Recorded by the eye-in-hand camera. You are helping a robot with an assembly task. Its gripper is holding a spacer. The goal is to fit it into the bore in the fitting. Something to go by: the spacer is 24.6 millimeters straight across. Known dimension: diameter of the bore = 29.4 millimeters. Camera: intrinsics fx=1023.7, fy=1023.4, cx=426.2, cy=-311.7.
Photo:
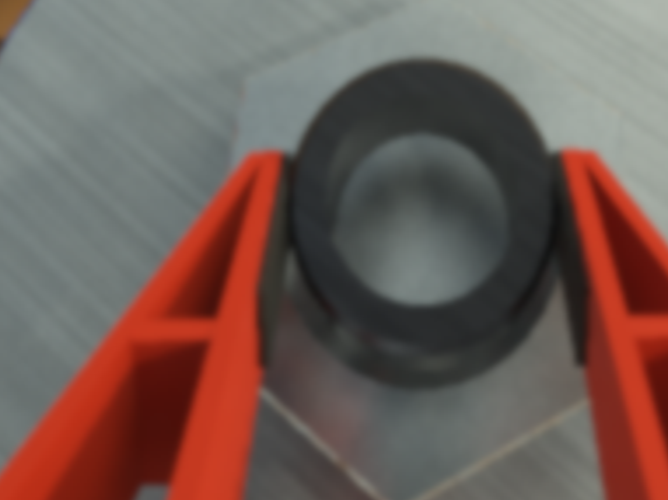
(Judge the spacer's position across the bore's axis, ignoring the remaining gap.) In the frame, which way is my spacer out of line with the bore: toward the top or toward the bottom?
bottom

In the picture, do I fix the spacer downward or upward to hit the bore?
Fix it upward in the picture.

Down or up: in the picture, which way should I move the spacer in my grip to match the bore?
up
